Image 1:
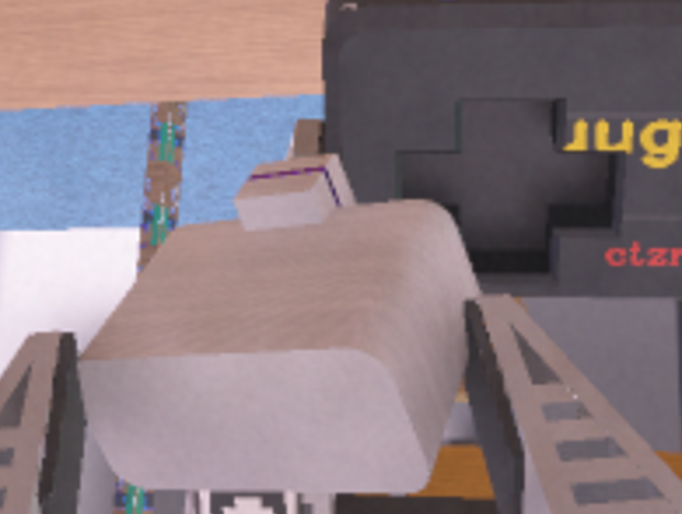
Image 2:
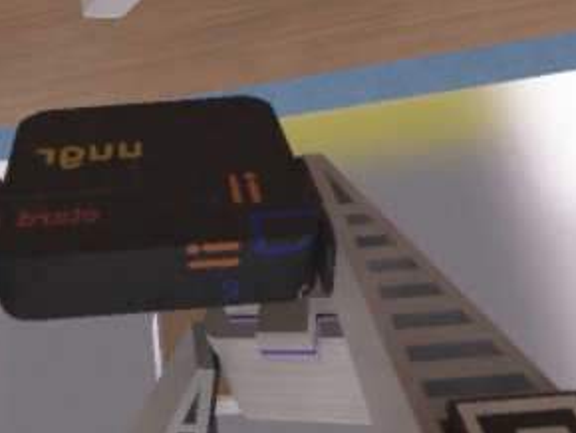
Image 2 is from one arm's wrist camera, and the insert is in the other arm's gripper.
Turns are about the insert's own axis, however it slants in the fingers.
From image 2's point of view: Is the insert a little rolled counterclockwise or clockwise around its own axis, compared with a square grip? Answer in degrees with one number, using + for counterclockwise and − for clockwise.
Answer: -19
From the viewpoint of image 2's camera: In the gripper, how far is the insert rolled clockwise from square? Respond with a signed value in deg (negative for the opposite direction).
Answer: 19
